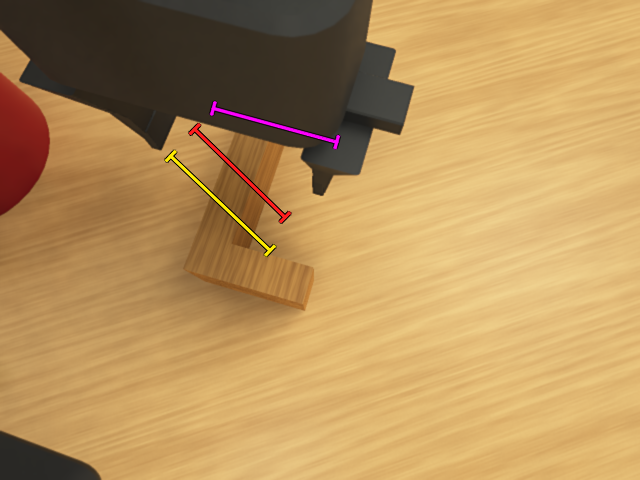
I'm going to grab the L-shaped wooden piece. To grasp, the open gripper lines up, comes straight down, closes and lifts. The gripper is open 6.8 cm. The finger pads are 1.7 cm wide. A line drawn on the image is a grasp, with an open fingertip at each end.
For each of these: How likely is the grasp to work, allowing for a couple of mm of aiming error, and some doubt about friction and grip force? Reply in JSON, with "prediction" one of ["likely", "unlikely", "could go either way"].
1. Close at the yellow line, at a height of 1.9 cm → {"prediction": "unlikely"}
